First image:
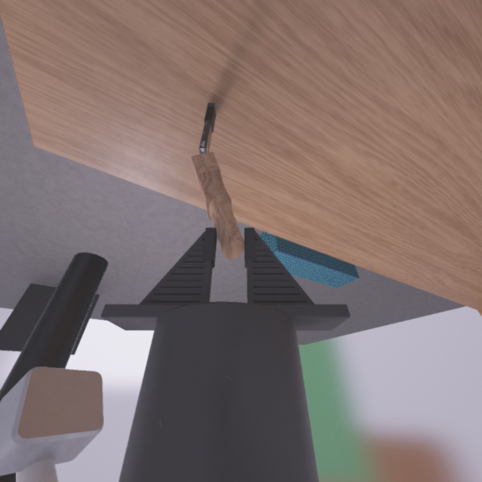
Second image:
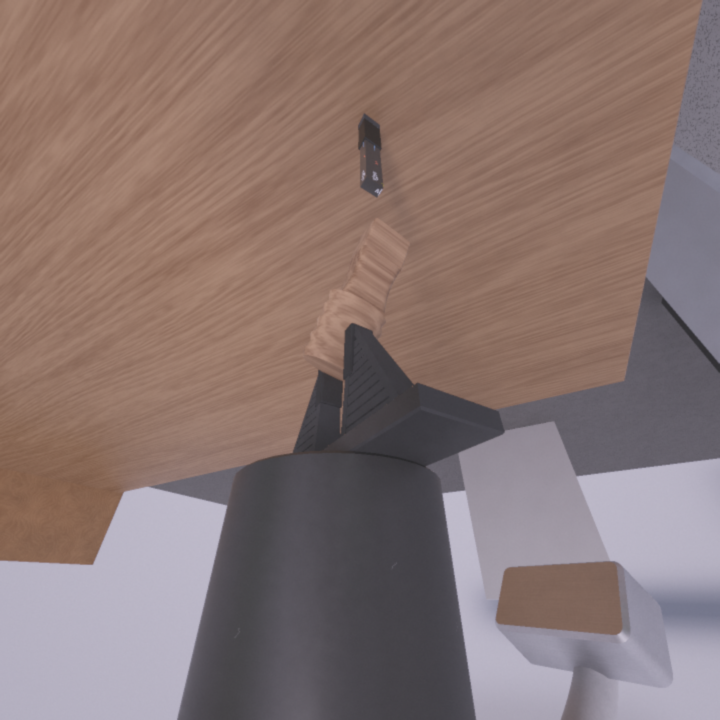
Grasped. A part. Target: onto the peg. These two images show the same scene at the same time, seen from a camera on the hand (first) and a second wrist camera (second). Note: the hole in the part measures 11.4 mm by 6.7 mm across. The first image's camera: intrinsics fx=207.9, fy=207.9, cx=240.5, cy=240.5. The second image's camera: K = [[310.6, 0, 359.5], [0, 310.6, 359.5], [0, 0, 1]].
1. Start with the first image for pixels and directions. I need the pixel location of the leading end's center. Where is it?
x=204, y=164
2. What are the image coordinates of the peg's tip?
x=203, y=154
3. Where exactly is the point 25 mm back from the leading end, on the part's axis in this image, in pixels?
x=212, y=189
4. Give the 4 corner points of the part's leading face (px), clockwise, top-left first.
x=190, y=155, x=213, y=151, x=215, y=172, x=195, y=177
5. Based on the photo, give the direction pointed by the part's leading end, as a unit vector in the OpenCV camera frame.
[-0.32, -0.85, 0.41]
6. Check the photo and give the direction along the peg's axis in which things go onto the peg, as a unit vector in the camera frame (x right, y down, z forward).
[0.00, -0.80, 0.59]
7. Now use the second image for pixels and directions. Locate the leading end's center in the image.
x=385, y=239
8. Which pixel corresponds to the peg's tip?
x=371, y=187
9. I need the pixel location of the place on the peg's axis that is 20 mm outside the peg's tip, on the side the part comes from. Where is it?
x=372, y=206
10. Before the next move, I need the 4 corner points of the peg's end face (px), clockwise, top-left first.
x=366, y=176, x=383, y=187, x=377, y=197, x=360, y=187
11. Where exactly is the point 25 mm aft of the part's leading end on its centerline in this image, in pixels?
x=370, y=277
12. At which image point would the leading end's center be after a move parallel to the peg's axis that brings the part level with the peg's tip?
x=382, y=206
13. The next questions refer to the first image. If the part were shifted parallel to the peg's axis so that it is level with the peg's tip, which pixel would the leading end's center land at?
x=208, y=142
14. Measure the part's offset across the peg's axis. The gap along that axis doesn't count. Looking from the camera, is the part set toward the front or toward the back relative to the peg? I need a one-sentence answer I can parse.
It is set toward the front.
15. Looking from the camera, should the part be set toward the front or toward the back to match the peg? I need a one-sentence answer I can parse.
It should be set toward the back.
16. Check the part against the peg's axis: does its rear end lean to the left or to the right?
right
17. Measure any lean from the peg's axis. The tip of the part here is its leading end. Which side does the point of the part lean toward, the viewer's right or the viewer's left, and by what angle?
The viewer's left, 21.0°
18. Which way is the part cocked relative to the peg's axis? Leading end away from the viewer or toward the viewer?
toward
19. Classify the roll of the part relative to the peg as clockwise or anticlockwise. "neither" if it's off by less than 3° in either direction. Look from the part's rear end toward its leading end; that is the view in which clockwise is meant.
neither
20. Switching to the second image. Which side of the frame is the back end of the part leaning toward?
Left
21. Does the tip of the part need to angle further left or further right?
Further left
